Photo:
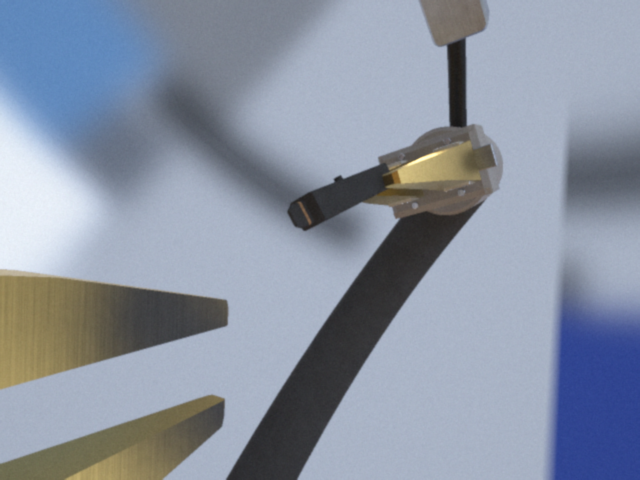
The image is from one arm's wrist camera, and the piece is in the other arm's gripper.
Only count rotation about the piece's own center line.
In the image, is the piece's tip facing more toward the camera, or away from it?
toward
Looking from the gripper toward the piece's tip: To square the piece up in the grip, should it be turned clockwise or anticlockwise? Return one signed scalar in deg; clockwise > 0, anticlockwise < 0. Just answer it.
-10
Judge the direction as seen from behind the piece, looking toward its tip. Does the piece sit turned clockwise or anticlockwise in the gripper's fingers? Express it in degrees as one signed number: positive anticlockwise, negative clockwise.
-10
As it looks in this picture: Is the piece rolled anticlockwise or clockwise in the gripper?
anticlockwise
